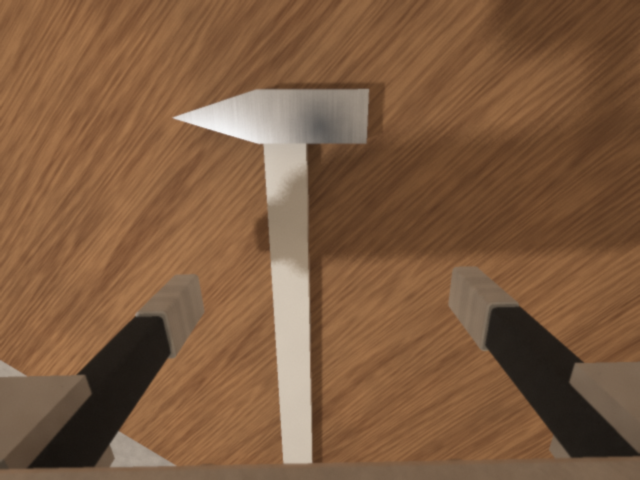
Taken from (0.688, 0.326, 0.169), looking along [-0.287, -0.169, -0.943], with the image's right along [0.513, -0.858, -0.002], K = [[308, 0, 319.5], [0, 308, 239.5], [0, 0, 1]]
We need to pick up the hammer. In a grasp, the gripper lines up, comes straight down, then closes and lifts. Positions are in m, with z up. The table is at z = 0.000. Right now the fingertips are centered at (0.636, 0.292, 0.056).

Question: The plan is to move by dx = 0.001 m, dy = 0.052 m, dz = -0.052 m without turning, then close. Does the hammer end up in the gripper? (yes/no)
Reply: yes
